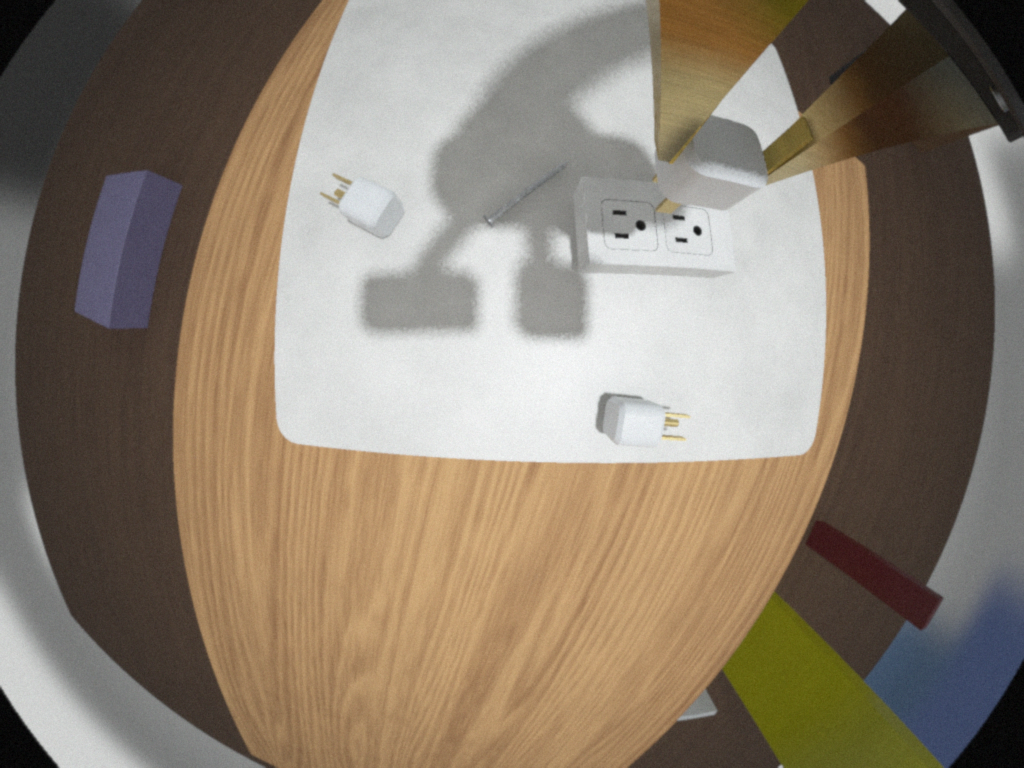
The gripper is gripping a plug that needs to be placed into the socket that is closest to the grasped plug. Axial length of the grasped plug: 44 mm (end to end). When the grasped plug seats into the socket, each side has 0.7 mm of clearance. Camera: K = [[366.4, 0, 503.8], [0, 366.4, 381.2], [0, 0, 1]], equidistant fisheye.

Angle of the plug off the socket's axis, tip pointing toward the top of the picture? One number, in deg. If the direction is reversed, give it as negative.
-1
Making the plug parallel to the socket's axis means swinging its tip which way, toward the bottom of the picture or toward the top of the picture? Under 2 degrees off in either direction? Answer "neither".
neither
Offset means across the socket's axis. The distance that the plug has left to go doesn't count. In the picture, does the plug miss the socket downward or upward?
It misses downward in the picture.
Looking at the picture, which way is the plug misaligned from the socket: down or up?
Down
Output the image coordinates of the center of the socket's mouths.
[630, 224]
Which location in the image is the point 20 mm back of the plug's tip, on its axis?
[695, 176]
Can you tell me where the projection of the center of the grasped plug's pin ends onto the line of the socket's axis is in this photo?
[671, 188]
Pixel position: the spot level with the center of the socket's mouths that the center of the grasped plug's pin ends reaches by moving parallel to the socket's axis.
[631, 232]
